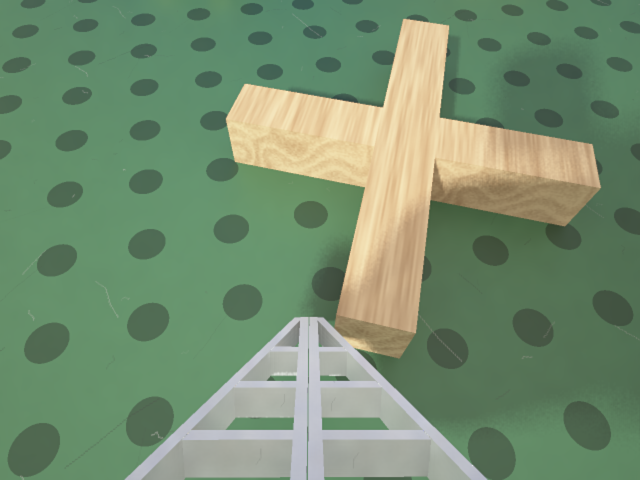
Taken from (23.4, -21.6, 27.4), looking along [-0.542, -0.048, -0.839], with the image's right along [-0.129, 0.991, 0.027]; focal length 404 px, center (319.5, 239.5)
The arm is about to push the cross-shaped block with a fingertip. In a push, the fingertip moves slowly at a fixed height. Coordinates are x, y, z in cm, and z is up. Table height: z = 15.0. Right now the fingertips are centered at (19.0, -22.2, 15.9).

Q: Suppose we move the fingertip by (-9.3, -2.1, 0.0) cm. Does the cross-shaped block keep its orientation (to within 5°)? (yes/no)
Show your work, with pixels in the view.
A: The push goes from (308, 327) to (290, 113).
In the view, it goes mostly up.
The center of mass is at (401, 153). Projected to the push's height, it's at (400, 158).
The push's line passes left of the center of mass.
Pushing up, left of the center of mass, turns it clockwise.
Answer: no
